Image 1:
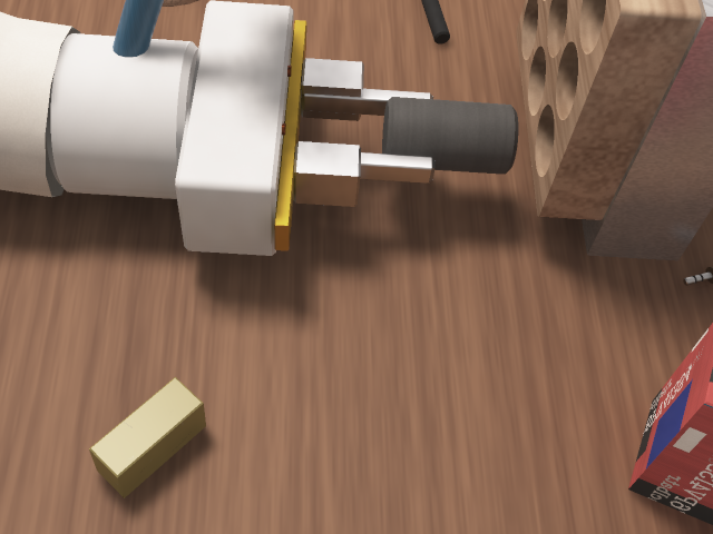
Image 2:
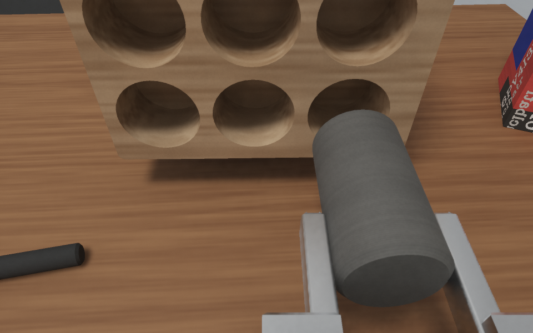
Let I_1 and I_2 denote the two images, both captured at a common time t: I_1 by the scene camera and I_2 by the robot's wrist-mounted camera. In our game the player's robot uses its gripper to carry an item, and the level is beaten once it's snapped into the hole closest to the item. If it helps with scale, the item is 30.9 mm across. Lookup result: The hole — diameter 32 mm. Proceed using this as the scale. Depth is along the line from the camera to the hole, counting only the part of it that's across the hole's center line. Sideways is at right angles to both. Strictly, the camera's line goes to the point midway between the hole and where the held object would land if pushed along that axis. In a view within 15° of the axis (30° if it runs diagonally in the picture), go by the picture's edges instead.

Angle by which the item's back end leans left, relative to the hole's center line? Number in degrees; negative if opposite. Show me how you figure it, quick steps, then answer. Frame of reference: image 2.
Tip at (353, 141)
50 mm back along its center line: (388, 261)
If it were straight, that would be at (388, 261)
The difference has a component of 0.0 px left
At about 3.84 px/mm, that's 0.0 / 3.84 = 0.0 mm
Its back end leans asin(0.0 / 50) = 0° that way
Answer: 0
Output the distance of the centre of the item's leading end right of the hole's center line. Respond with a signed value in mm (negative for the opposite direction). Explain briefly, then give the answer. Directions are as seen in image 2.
Tip at (353, 141), hole at (348, 114)
Gap along the axis ≈ 14.7 mm
Pushed straight in, it lands at (346, 117)
Its miss has a component of 2.1 px left
Scale that way ≈ 2.63 px/mm
Offset = 2.1 / 2.63 = 0.8 mm
Answer: -0.8
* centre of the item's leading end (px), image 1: (511, 139)
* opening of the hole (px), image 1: (544, 141)
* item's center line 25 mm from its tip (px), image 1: (455, 136)
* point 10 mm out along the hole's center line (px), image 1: (522, 139)
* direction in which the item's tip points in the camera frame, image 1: [1.00, 0.06, 0.06]
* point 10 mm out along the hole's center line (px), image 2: (353, 130)
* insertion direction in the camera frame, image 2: [-0.02, -0.70, 0.72]
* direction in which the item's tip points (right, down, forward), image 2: [-0.02, -0.70, 0.72]
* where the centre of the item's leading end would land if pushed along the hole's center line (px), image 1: (543, 142)
